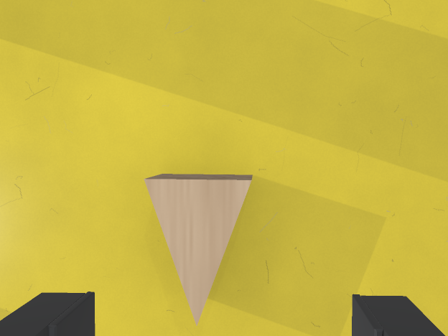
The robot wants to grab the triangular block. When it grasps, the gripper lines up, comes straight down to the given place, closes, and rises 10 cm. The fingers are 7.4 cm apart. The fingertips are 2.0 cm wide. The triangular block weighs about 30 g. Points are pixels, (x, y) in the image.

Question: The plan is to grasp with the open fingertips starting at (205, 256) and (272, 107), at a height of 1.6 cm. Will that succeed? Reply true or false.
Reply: false
